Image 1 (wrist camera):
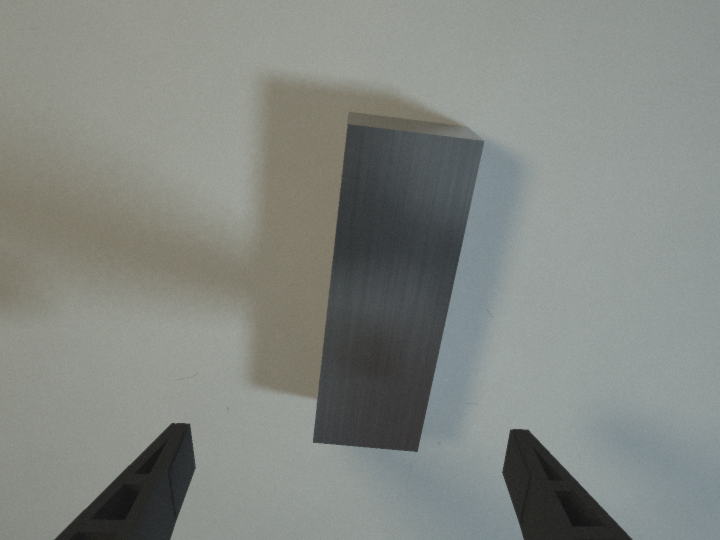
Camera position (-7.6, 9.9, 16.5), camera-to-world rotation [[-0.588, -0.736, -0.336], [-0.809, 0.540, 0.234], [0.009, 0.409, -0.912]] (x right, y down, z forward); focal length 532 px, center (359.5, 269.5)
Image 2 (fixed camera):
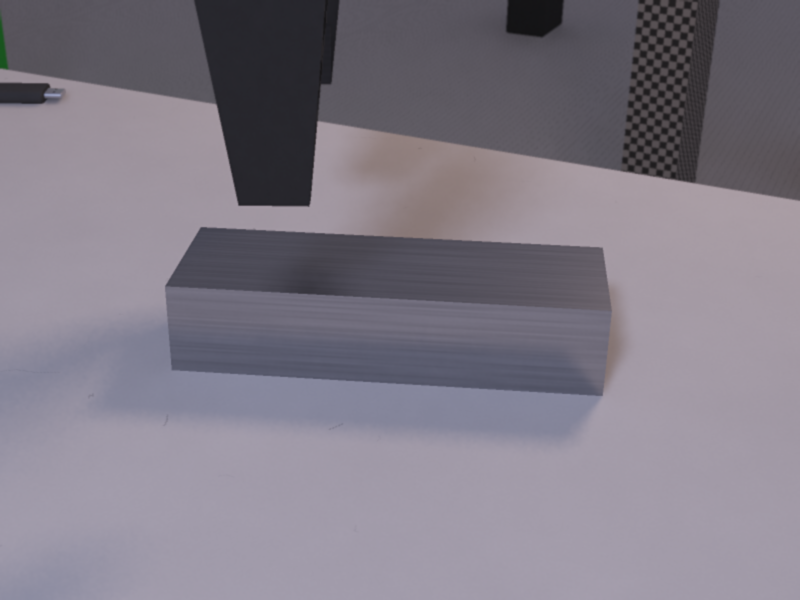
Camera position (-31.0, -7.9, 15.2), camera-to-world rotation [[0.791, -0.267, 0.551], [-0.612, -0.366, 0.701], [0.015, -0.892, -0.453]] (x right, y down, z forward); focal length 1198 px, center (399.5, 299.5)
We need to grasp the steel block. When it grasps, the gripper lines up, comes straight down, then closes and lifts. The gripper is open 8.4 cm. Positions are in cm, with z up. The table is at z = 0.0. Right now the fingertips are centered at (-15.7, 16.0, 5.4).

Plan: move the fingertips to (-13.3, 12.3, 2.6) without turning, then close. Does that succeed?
No

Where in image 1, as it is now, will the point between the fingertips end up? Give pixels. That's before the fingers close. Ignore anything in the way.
(404, 264)

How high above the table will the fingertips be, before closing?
2.6 cm

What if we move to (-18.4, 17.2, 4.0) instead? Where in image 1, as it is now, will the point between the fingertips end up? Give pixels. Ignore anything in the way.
(371, 485)

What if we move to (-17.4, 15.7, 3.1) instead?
(391, 424)

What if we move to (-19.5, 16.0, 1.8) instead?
(414, 441)

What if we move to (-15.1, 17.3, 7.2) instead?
(290, 508)

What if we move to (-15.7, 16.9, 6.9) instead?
(321, 507)

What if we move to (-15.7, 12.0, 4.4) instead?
(471, 351)
